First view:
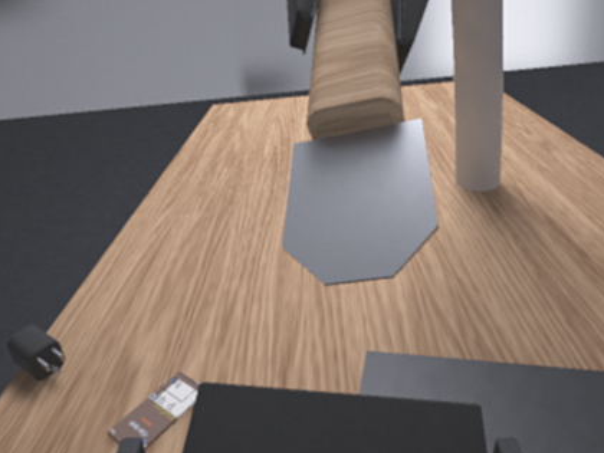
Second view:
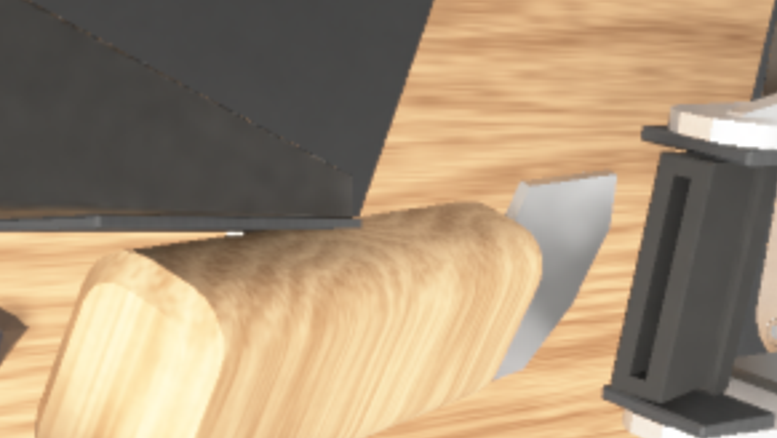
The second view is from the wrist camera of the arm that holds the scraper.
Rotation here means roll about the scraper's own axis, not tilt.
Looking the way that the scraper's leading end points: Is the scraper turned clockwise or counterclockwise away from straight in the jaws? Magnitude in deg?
clockwise, 30 degrees
